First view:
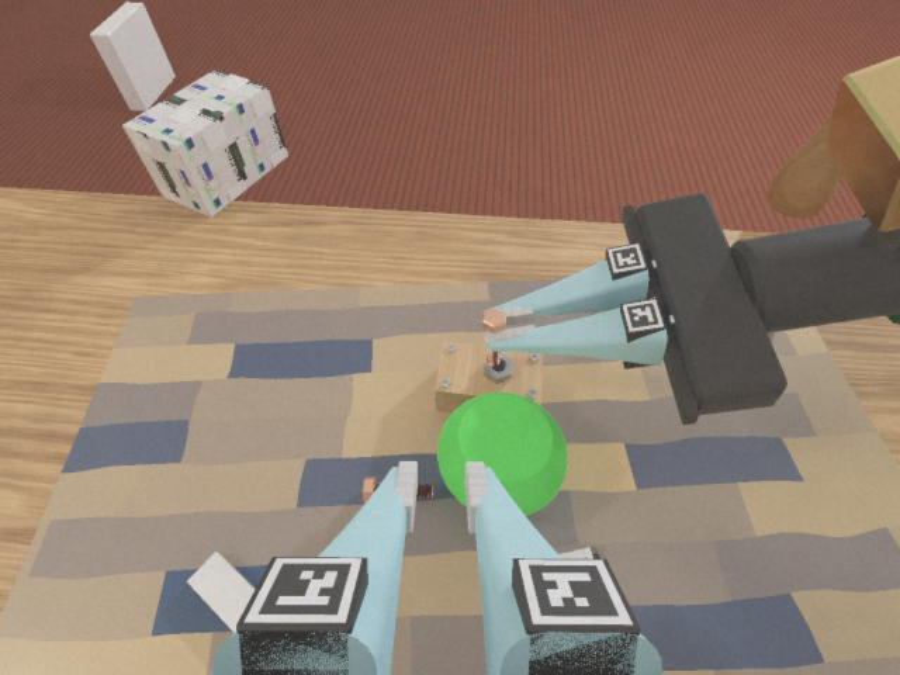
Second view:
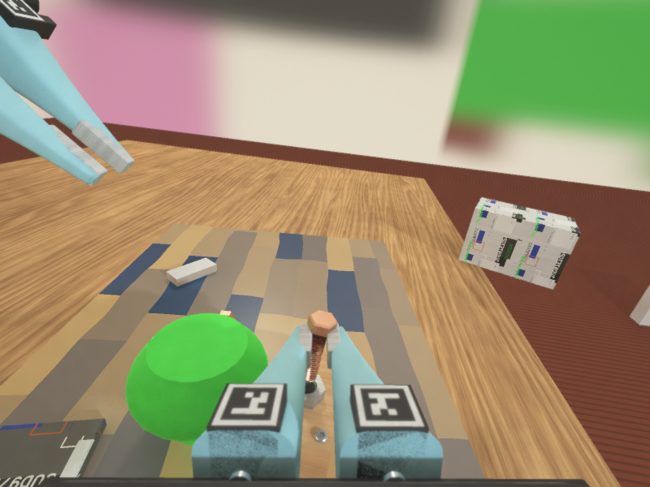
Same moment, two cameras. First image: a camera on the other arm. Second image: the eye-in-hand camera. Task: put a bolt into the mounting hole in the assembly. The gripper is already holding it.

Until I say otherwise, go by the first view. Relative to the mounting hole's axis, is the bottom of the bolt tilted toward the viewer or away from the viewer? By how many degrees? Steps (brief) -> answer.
Bottom at (493, 361)
30 mm back along its center line: (494, 326)
If it were straight, that would be at (496, 330)
The difference has a component of 4.1 px away from the viewer
At about 1.47 px/mm, that's 4.1 / 1.47 = 2.8 mm
Its tail end leans asin(2.8 / 30) = 5° that way, so its bottom points toward the viewer
Final answer: toward, 5 degrees

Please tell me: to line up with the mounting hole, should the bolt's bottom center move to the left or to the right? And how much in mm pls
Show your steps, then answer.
Bottom at (493, 361), mounting hole at (498, 365)
Gap along the axis ≈ 3.1 mm
Pushed straight in, it lands at (493, 364)
Its miss has a component of 5.5 px to the left
Scale that way ≈ 1.7 px/mm
Offset = 5.5 / 1.7 = 3.2 mm
Final answer: right, 3.2 mm

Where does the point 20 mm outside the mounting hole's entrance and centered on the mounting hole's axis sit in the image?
(501, 345)

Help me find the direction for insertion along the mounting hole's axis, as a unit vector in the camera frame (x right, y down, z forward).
[0.00, 0.59, 0.81]

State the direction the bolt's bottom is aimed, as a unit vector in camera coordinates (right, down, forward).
[0.05, 0.67, 0.74]

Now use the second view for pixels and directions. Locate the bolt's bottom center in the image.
(309, 376)

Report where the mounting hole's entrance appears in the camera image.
(307, 385)

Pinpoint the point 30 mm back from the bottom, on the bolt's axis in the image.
(320, 331)

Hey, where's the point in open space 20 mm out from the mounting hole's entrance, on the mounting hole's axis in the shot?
(310, 357)

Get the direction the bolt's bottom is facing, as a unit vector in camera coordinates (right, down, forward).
[-0.20, 0.90, 0.39]

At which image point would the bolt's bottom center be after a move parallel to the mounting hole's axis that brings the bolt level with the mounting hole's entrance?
(308, 380)
